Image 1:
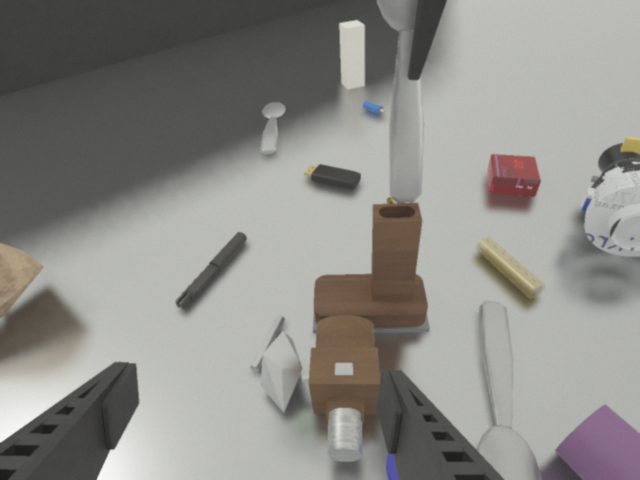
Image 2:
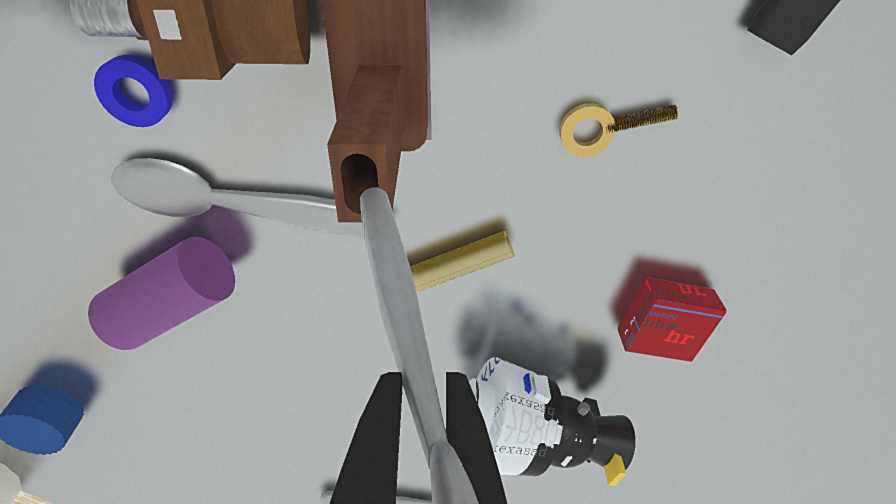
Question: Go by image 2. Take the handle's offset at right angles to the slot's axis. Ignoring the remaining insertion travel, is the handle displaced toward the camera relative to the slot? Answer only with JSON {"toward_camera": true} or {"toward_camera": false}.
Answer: {"toward_camera": false}
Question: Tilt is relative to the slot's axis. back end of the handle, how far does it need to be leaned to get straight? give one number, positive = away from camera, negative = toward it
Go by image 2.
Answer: +5°
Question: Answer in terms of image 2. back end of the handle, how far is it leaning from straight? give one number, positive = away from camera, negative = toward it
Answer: -5°
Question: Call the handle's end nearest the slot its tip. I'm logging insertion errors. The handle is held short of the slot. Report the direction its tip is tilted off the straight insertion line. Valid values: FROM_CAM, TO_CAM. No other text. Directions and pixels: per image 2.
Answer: FROM_CAM
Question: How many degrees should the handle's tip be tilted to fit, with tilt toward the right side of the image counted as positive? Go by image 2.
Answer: 13°
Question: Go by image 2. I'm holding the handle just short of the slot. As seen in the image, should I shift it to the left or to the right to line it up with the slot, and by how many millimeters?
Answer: To the left, 4.7 mm
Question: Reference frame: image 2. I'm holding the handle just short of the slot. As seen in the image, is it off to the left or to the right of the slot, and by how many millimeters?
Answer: To the right, 4.7 mm
